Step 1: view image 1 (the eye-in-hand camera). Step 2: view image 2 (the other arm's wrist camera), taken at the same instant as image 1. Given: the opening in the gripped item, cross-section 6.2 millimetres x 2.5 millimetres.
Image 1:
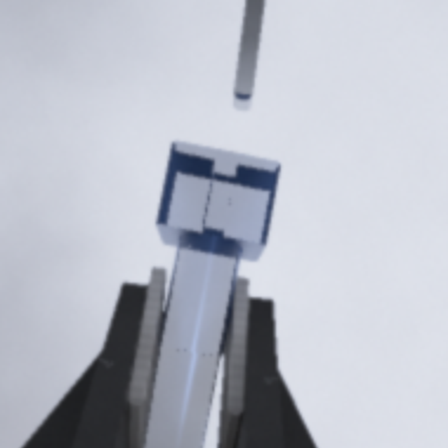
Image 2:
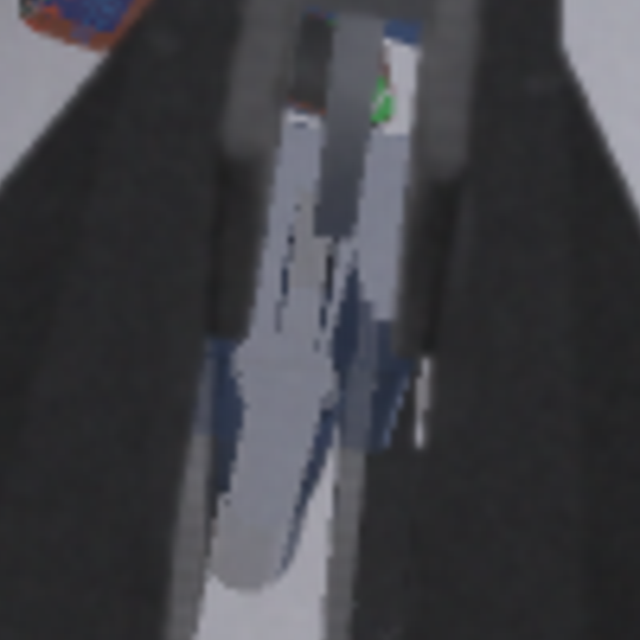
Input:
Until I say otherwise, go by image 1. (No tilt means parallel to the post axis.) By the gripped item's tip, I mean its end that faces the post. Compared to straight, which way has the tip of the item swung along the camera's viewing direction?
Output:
Away from the camera

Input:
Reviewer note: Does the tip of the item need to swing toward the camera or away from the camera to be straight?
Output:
The tip needs to swing 4° toward the camera.

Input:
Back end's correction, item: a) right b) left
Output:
a

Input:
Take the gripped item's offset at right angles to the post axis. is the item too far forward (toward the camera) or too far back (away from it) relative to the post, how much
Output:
too far back, 0.7 mm

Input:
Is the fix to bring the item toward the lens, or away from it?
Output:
Toward the lens, 0.7 mm.

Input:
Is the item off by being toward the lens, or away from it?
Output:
Away from the lens, 0.7 mm.

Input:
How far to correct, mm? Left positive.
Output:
-0.9 mm

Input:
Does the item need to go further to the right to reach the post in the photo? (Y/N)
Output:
Y

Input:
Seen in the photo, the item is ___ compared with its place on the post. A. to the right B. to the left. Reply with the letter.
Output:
B
